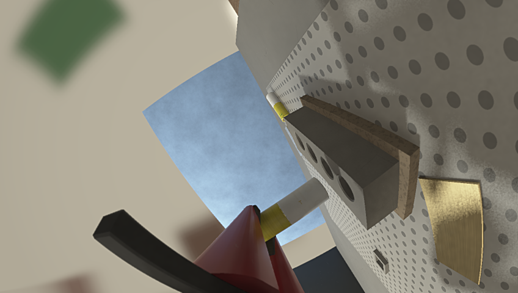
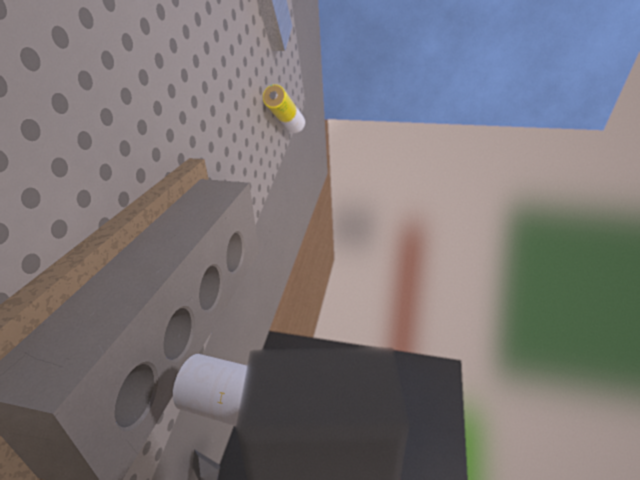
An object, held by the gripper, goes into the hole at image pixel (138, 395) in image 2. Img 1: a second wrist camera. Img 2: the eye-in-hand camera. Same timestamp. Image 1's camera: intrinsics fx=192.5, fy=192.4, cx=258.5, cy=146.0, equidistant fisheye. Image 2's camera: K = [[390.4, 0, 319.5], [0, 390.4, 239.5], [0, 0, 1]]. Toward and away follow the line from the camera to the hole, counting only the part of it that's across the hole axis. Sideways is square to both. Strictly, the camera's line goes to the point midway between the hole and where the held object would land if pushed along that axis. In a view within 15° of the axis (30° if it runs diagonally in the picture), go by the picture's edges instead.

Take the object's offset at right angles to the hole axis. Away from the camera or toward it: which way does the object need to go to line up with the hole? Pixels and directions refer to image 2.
toward
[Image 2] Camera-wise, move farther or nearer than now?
Nearer
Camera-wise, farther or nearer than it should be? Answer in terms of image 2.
Farther
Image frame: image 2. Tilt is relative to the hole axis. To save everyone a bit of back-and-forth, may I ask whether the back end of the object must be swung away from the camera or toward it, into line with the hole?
Away
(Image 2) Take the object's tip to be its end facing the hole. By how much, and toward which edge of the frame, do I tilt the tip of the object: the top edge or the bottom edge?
3.7° toward the bottom edge
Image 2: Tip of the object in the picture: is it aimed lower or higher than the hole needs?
higher
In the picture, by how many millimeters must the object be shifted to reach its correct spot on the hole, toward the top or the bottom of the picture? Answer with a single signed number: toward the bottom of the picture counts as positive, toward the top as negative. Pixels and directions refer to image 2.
+5.7 mm
